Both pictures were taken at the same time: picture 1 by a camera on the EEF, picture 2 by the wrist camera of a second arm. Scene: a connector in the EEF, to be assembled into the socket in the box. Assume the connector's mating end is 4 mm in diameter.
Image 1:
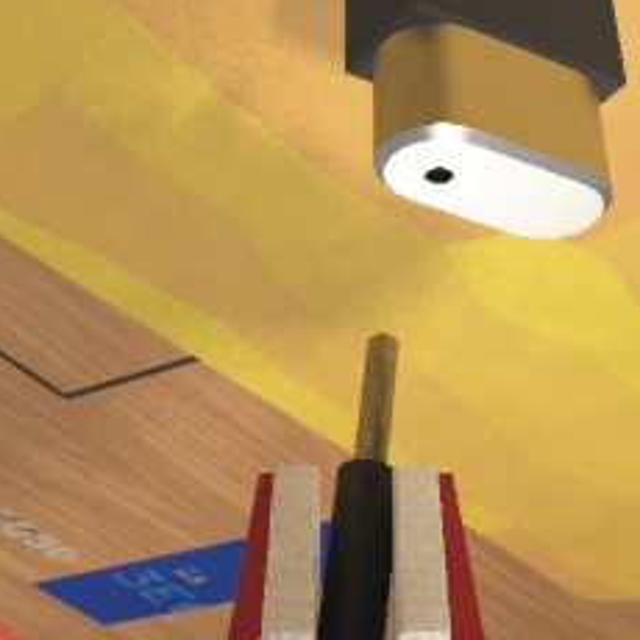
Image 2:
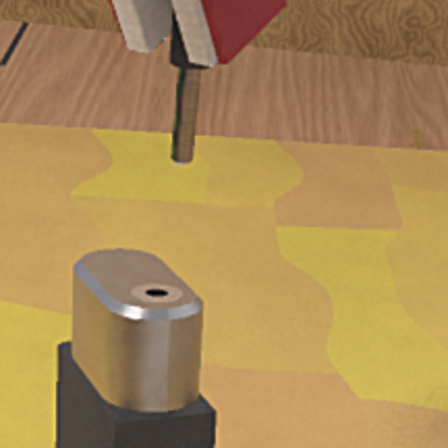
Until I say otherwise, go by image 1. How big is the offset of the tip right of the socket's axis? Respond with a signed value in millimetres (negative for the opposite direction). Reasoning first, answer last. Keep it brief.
Tip at [383, 338], socket at [439, 175]
Gap along the axis ≈ 27.8 mm
Pushed straight in, it lands at [380, 155]
Its miss has a component of 57.5 px left
Scale that way ≈ 7.09 px/mm
Offset = 57.5 / 7.09 = 8.1 mm
=> -8.1
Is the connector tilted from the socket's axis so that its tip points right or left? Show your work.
Tip at [383, 338]
30 mm back along its center line: [357, 577]
If it were straight, that would be at [387, 587]
The difference has a component of 29.4 px left
At about 9.0 px/mm, that's 29.4 / 9.0 = 3.3 mm
Its tail end leans asin(3.3 / 30) = 6° that way, so its tip points right
=> Right
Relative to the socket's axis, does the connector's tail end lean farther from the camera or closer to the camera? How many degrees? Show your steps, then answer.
If it were straight, the connector would be seen about 63° from end-on
It's seen about 59° from end-on
Its tail end leans 63 - 59 = 4° closer to the camera, so its tip points farther from the camera
=> 4° closer
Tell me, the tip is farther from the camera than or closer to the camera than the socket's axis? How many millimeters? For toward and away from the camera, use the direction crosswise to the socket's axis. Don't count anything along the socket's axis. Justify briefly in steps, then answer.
Image 1: tip at [383, 338], socket at [439, 175]
Image 2: tip at [181, 161], socket at [156, 293]
Let g be the gap along the axis, d the offset away from image 1's camera, and s the offset to the right in image 1
s ≈ -8.1 mm
In image 1 it looks 20.1 mm out along the axis: 0.83 g + 0.55 d + 0.01 s = 20.1
In image 2 it looks 3.4 mm across the axis (right is positive): 0.59 d - 0.81 s = 3.4
Solving: g = 27.9 mm, d = -5.4 mm
=> 5.4 mm closer
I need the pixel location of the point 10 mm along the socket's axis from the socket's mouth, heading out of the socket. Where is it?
[442, 236]
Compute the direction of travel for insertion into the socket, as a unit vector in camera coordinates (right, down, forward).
[0.00, -0.74, 0.68]
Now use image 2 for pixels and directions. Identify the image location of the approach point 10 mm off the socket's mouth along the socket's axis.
[158, 241]
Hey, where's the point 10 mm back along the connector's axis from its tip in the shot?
[186, 107]
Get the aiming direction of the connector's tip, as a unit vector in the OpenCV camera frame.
[-0.09, 0.89, 0.46]
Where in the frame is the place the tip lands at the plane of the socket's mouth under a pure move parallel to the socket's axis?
[174, 311]
